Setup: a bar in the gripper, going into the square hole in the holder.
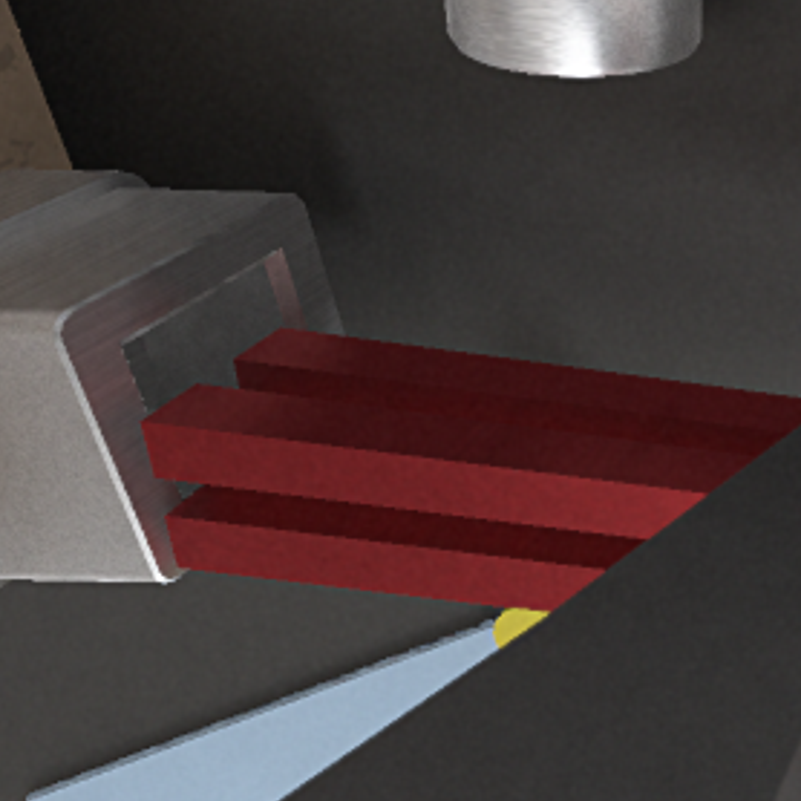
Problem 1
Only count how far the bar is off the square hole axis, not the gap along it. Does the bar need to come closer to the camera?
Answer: No.
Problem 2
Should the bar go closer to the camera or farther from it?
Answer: Farther
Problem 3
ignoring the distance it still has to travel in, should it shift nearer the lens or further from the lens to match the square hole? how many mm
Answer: further from the lens, 1 mm
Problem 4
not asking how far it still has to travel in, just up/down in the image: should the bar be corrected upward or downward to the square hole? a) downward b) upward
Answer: b
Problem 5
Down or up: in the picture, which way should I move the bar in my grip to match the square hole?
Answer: up
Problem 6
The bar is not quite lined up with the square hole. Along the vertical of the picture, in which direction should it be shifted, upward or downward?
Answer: Upward
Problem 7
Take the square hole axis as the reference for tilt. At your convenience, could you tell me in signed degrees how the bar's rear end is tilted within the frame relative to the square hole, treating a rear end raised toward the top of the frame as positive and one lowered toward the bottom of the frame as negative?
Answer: -6.1°
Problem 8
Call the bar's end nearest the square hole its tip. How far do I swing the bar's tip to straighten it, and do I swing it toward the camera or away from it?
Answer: 4.1°, away from the camera
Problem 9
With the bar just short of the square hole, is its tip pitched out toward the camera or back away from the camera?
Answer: Out toward the camera
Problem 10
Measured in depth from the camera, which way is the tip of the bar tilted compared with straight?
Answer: Toward the camera
